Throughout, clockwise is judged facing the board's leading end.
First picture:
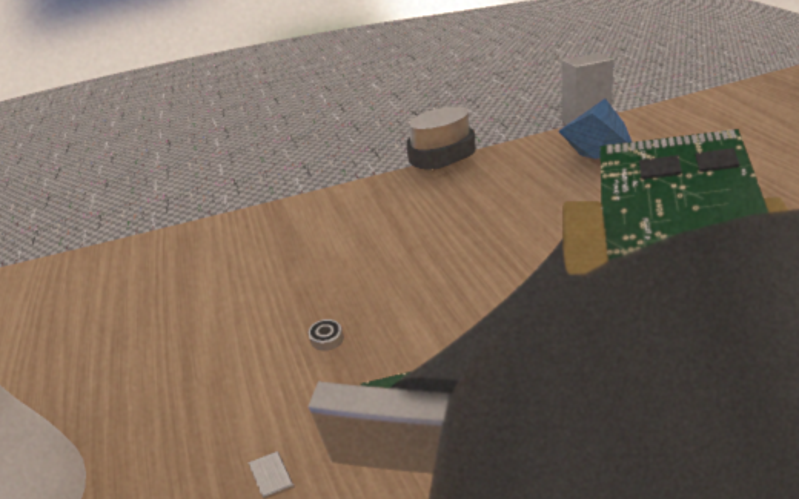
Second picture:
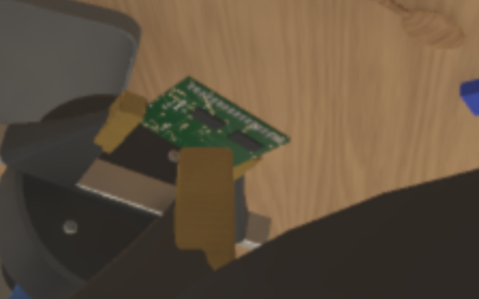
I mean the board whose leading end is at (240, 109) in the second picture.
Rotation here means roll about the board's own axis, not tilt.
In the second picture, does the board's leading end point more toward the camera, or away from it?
toward

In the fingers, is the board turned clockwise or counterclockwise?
clockwise
